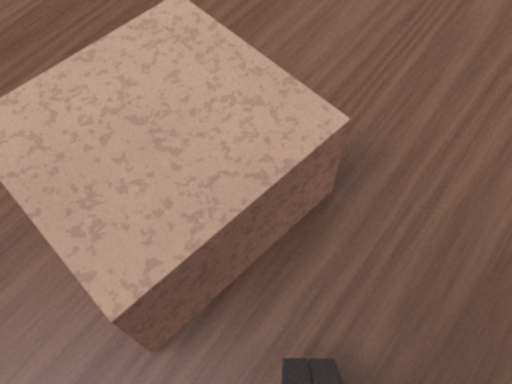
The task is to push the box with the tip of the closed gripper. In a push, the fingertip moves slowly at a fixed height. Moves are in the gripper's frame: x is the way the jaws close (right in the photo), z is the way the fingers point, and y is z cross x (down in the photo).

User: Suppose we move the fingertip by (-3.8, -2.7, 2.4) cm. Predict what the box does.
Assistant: It slides, and turns clockwise by about 15° (seen from above).

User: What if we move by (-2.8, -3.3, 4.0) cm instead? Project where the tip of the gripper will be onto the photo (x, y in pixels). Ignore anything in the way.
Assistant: (207, 207)

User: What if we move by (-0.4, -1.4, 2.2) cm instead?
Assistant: (289, 287)
